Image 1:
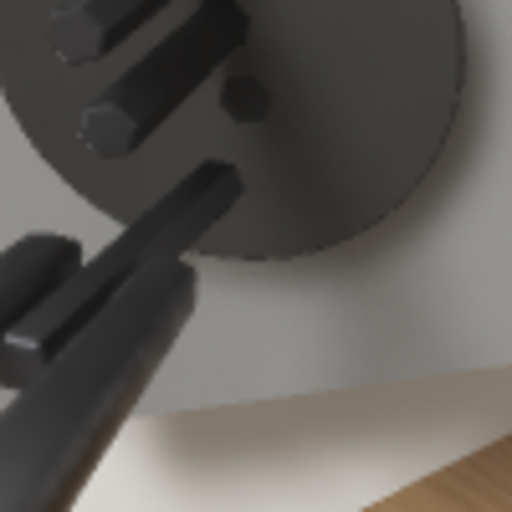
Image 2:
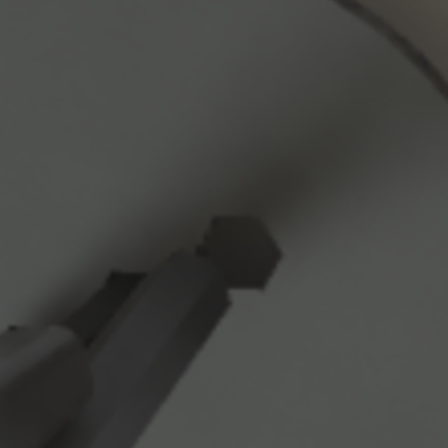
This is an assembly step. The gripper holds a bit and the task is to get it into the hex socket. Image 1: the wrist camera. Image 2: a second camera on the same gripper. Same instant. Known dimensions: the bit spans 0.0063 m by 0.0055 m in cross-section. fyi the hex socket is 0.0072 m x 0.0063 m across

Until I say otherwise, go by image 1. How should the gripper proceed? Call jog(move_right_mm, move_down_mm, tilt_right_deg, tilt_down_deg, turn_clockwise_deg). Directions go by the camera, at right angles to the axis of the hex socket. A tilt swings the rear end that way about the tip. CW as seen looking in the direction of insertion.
jog(-2.4, -3.2, 4, 1, -22)
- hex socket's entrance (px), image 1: (245, 99)
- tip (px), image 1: (220, 182)
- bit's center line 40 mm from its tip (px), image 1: (62, 327)
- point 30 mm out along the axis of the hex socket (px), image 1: (170, 185)
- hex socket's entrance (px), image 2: (239, 253)
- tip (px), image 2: (191, 286)
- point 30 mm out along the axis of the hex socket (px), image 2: (129, 367)
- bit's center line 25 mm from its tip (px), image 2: (88, 425)
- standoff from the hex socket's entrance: 20.9 mm
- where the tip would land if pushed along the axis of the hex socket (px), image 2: (262, 214)
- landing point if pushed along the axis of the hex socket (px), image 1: (267, 123)
